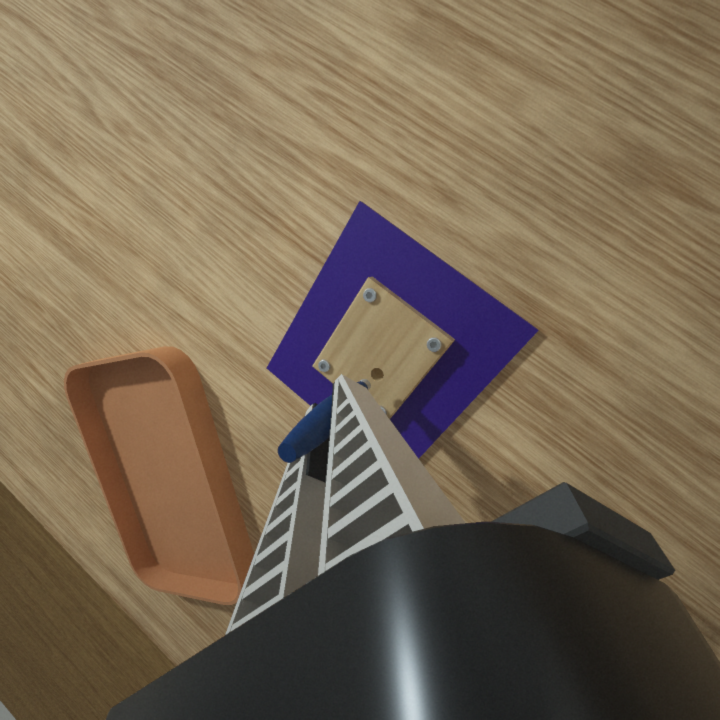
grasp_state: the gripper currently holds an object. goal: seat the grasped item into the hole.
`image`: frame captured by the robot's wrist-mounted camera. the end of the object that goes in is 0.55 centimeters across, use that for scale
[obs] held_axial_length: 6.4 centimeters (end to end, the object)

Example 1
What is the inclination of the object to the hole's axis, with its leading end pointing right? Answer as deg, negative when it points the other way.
-1
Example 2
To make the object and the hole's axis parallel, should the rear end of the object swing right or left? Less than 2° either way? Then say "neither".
neither
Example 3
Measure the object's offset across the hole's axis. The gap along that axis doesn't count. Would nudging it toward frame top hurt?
No
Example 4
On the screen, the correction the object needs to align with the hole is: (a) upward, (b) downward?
(a) upward
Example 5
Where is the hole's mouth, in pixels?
(377, 374)
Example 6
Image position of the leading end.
(365, 384)
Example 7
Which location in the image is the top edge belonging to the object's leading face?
(365, 378)
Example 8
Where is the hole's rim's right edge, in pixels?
(383, 375)
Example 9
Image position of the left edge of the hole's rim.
(370, 373)
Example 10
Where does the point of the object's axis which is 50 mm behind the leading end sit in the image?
(310, 432)
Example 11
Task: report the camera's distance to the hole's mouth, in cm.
17.0 cm
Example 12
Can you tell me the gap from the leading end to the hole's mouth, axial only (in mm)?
10.8 mm
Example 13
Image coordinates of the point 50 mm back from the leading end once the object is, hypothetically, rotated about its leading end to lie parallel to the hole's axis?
(308, 433)
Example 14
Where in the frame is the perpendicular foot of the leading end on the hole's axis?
(369, 381)
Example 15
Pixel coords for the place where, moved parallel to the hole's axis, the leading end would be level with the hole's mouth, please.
(373, 377)
